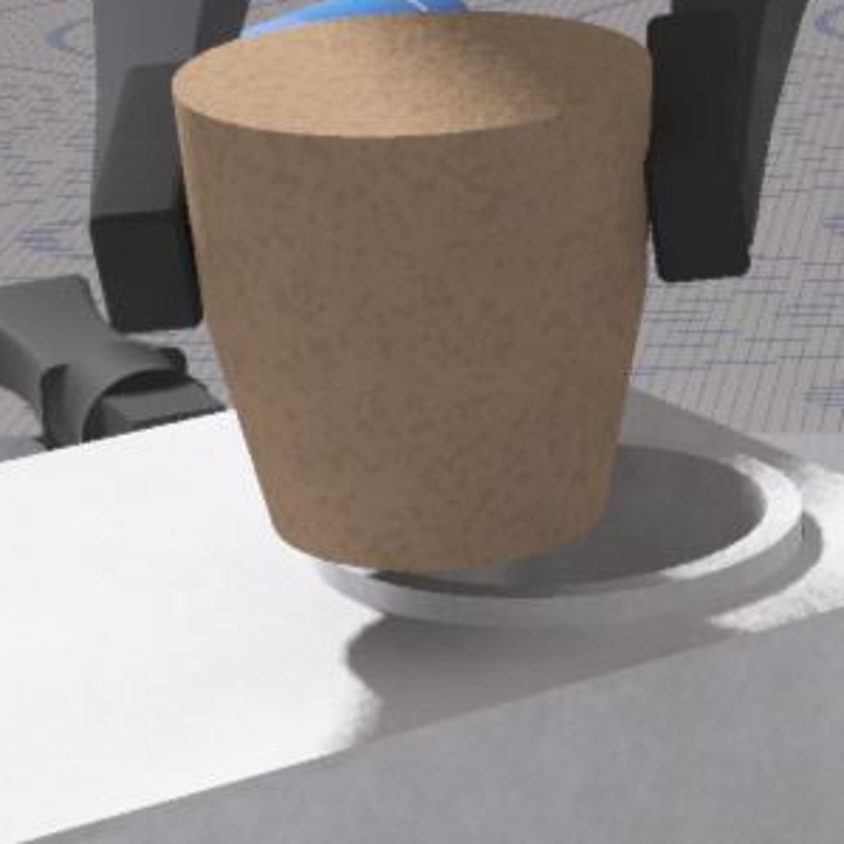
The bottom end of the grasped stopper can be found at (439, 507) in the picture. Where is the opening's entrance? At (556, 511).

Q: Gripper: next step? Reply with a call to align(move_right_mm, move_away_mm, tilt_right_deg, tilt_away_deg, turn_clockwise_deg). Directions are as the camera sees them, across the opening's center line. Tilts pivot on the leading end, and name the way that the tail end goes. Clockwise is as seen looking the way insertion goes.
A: align(7.7, 11.9, 0, 2, 0)
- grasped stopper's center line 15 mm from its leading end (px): (425, 287)
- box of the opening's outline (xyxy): [345, 443, 767, 585]
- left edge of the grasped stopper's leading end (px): (271, 517)
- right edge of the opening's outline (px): (766, 499)
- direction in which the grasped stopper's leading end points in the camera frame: [0.03, 0.94, 0.33]
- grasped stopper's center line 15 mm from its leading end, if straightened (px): (426, 285)
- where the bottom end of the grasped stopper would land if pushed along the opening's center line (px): (443, 578)
